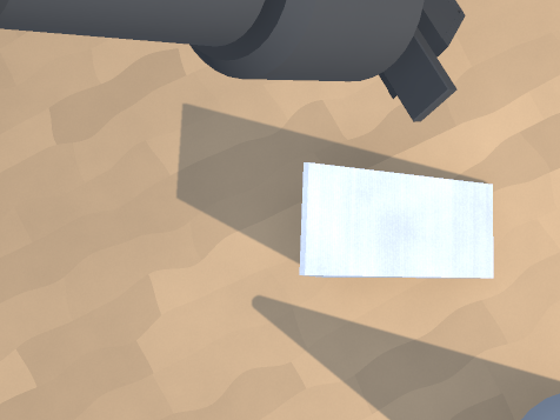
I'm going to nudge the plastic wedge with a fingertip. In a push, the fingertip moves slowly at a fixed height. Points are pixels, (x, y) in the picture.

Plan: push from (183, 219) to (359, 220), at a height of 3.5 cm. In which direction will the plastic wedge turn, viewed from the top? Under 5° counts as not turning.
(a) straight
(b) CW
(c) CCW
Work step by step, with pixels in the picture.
In the picture, it goes mostly right.
The center of mass is at (381, 227). Projected to the push's height, it's at (376, 221).
The push's line passes through the center of mass.
Pushing right, through the center of mass, slides it with almost no turn.
Answer: a
